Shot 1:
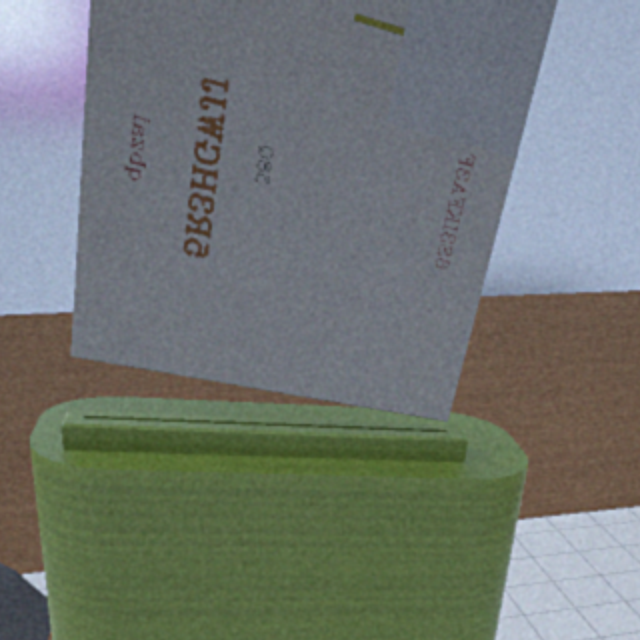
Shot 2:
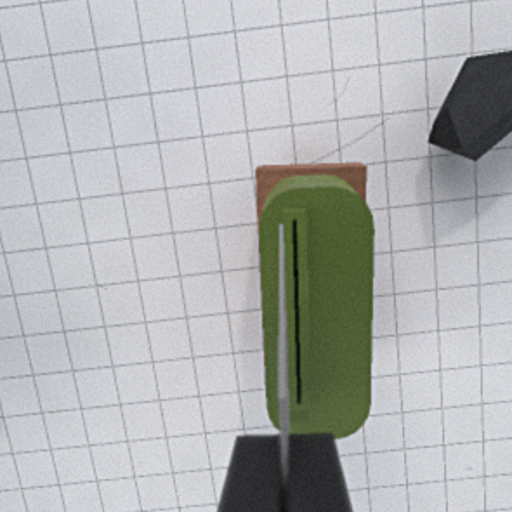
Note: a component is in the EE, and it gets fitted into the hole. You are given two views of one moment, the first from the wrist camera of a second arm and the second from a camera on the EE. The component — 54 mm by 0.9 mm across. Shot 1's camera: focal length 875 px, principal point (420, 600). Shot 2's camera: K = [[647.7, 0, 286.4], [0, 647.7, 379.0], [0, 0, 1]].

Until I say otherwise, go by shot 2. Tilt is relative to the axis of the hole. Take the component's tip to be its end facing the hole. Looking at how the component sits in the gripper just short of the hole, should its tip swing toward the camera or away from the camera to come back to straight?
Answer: Its tip should swing 7.4° away from the camera.

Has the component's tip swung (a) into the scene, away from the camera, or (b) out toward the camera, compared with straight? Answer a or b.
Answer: b

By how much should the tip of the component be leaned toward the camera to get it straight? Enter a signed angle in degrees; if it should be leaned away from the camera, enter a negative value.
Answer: -7.4°

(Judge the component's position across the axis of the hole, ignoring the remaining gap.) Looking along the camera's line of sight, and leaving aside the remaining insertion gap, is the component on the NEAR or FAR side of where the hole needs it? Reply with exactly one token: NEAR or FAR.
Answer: NEAR

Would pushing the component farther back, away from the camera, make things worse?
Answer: No

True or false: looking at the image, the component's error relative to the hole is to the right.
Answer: False

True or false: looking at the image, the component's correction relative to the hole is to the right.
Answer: True
